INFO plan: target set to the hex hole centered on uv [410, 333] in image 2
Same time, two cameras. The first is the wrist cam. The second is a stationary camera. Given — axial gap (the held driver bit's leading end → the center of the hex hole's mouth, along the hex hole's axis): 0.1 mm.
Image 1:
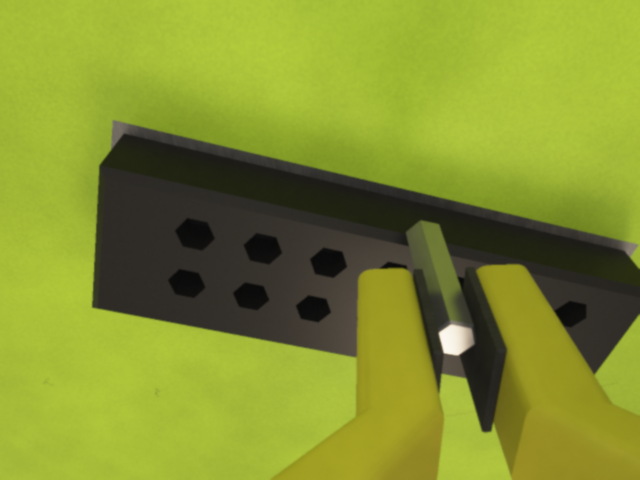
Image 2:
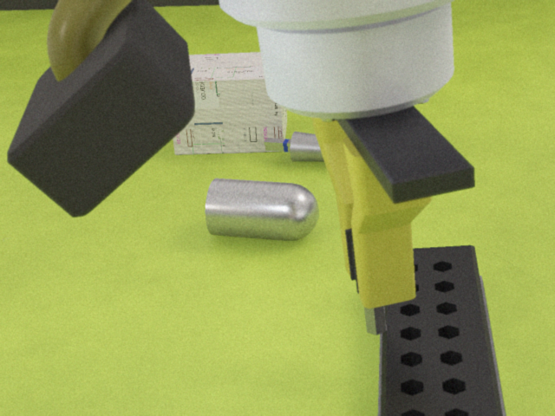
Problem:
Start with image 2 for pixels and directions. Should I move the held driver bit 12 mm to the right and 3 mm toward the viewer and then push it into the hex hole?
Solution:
Yes. It's already straight, so go ahead.
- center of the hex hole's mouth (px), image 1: (392, 276)
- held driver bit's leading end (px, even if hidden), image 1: (423, 234)
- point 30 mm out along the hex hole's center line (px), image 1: (411, 383)
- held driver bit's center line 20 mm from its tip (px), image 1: (441, 296)
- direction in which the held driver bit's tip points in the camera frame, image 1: [-0.01, -0.54, 0.84]
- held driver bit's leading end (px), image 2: (376, 329)
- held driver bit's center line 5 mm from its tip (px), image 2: (375, 318)
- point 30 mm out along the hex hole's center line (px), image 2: (404, 259)
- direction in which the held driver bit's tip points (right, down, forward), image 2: [0.14, 0.88, 0.45]
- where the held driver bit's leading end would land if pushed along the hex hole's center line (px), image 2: (376, 330)
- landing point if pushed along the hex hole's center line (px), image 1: (423, 234)
